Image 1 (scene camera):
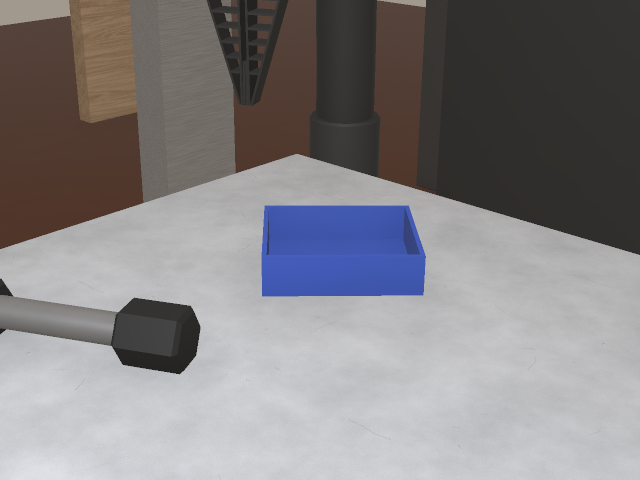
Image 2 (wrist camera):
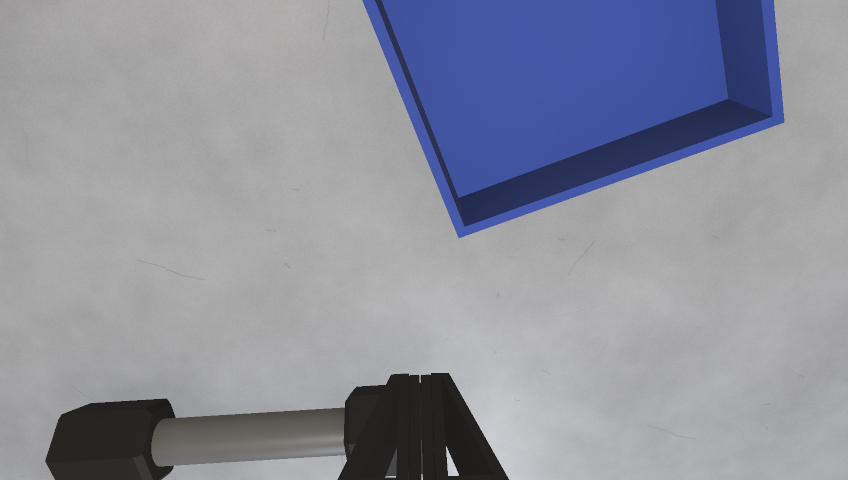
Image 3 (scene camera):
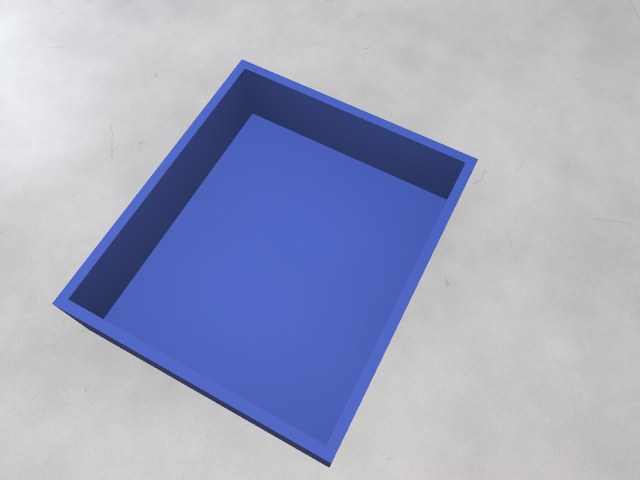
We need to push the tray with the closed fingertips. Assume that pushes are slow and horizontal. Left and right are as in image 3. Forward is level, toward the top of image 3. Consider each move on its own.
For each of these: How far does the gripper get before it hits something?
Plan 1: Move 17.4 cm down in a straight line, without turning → About 11.9 cm
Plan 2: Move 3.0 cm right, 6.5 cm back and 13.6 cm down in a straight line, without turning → All the way
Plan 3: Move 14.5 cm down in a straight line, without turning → About 11.9 cm
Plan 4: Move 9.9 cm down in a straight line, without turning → All the way
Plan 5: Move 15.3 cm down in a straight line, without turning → About 12.0 cm
